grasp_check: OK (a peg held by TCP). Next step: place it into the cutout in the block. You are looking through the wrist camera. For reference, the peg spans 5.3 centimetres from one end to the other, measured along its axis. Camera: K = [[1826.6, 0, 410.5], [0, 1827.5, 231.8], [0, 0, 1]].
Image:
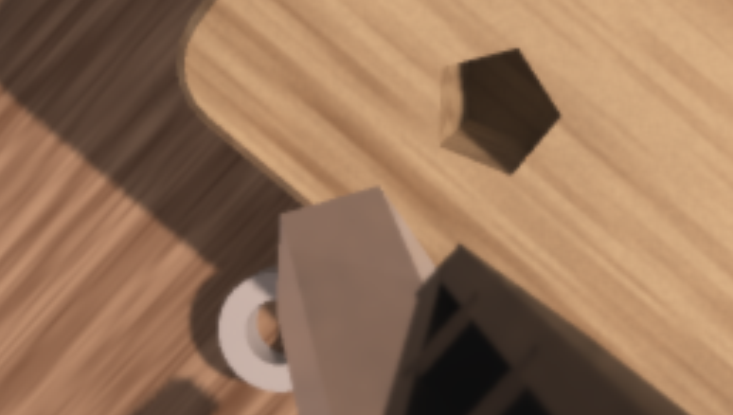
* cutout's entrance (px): (494, 110)
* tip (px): (348, 264)
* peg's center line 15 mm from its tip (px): (369, 324)
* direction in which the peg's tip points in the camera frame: [-0.14, -0.31, 0.94]
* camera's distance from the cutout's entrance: 21.9 cm
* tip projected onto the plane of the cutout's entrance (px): (476, 139)
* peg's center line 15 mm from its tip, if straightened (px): (302, 308)
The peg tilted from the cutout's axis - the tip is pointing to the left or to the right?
left
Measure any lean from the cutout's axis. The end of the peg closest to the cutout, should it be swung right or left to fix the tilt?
It should be swung right.
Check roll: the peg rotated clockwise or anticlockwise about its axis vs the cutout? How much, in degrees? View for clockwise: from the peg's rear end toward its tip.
1° clockwise
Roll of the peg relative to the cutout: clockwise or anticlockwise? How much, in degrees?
1° clockwise
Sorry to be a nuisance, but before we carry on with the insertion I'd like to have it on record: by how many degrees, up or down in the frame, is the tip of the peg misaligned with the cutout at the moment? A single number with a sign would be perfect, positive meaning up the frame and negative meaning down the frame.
+5°
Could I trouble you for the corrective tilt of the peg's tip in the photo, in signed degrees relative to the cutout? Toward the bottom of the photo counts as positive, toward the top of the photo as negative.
+5°
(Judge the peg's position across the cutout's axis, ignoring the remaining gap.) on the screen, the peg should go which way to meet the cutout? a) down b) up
b
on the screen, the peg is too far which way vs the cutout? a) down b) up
a
